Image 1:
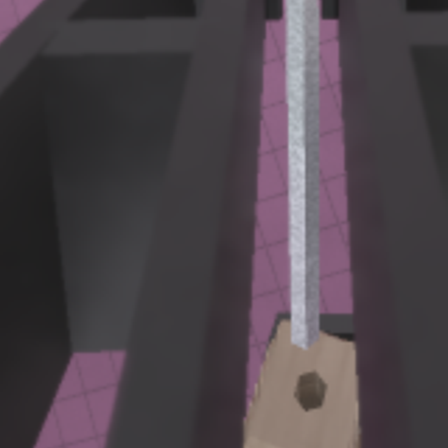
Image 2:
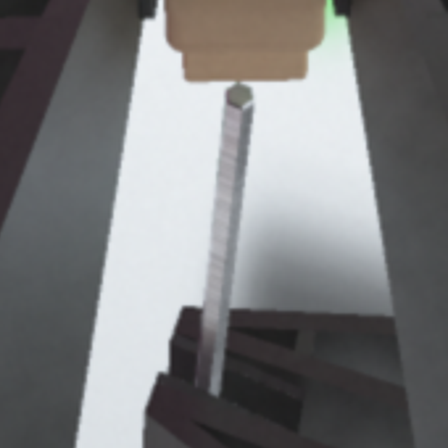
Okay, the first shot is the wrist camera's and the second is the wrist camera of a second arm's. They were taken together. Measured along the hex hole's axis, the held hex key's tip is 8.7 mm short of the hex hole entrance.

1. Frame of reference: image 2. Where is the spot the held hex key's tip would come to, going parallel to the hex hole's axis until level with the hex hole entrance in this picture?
(239, 30)

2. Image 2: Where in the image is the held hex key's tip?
(240, 94)

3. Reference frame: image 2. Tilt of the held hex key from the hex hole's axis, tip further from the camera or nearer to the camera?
Nearer

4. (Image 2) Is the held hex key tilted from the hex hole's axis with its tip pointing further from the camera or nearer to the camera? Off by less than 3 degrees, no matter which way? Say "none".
none

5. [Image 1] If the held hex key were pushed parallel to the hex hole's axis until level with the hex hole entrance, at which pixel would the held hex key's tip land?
(305, 382)

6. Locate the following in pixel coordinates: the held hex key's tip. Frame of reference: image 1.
(304, 333)

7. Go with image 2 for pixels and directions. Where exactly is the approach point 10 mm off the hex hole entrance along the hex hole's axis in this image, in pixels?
(245, 110)

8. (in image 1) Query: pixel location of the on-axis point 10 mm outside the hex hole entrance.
(310, 333)

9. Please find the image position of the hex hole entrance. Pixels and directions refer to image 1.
(310, 390)

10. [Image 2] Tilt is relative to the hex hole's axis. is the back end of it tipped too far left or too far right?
left

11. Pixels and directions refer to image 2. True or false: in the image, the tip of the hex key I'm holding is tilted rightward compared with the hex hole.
True

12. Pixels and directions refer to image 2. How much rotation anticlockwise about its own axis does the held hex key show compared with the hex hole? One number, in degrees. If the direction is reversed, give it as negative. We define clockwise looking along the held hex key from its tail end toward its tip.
22

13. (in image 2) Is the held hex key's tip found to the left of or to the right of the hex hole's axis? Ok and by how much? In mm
1 mm left

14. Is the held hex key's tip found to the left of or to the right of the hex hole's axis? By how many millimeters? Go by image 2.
1 mm left

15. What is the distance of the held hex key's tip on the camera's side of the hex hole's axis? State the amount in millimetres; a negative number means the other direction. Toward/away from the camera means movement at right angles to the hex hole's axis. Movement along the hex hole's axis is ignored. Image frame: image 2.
-1

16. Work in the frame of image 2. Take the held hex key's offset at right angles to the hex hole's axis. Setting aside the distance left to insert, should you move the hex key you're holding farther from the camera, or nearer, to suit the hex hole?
Nearer

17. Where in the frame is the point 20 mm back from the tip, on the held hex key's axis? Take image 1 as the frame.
(303, 189)

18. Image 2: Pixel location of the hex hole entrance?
(245, 37)
